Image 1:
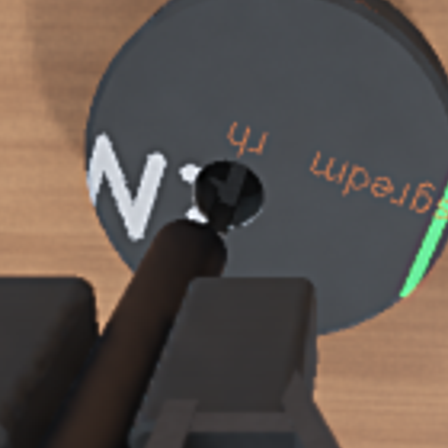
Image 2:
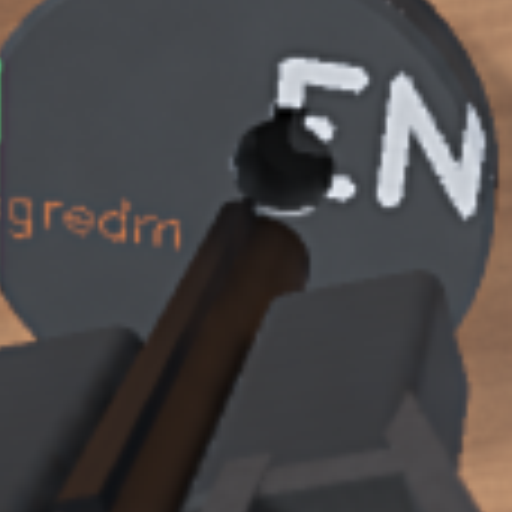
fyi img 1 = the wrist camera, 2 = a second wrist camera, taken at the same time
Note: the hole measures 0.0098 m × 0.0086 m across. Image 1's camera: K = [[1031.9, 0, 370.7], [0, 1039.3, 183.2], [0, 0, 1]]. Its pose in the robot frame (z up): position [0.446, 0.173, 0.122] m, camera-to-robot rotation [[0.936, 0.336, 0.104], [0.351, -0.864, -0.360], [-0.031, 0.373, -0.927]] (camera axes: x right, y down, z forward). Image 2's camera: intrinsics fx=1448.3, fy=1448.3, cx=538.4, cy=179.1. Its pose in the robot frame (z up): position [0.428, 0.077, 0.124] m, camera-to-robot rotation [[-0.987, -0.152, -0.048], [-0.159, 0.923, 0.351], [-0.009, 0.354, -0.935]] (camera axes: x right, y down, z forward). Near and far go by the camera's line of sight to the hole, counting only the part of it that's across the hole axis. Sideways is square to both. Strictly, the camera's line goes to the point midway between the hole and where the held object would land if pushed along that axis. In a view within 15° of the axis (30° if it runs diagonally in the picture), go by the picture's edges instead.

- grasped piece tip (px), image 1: (189, 253)
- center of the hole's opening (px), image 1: (227, 194)
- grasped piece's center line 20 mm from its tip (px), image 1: (138, 361)
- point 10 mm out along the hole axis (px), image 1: (213, 230)
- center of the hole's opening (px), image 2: (283, 168)
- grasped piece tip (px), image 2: (257, 264)
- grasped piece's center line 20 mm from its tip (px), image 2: (197, 396)
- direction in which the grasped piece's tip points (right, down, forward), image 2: [-0.01, -0.33, 0.94]
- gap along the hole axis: 17.8 mm
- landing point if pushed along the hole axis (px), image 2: (297, 177)
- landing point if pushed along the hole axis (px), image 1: (219, 186)
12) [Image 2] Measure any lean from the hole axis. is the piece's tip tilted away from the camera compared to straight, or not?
yes
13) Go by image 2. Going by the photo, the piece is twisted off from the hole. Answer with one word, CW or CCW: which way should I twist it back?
CW
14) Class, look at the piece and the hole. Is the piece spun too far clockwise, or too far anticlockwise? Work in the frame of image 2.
anticlockwise
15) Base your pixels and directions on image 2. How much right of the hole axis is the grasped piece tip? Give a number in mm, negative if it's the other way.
1.4
